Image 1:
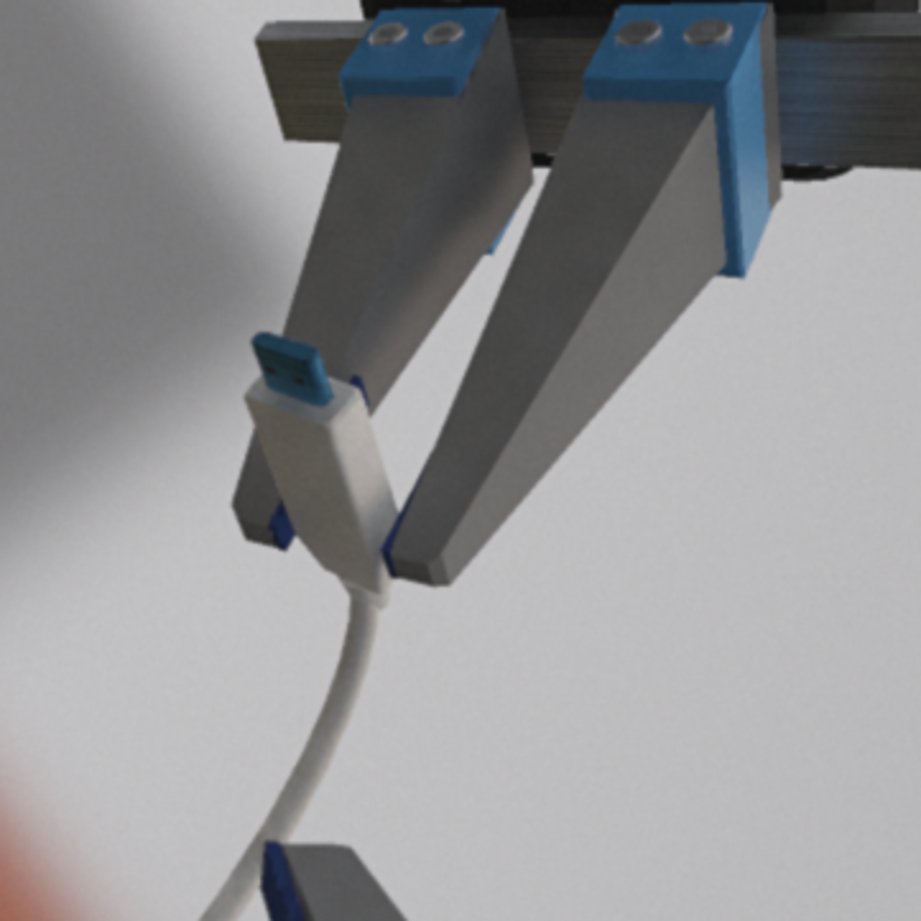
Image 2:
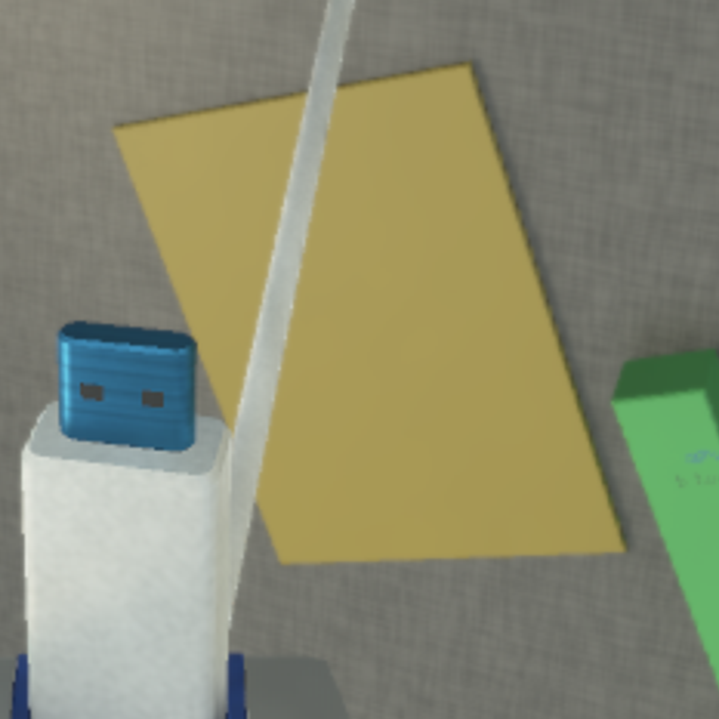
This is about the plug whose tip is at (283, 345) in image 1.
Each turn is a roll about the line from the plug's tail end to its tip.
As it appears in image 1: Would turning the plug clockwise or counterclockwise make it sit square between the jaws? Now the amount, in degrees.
Counterclockwise, 11°
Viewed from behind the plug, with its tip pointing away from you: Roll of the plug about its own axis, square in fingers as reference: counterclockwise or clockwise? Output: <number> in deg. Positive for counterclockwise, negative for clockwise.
11
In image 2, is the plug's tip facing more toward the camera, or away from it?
Toward
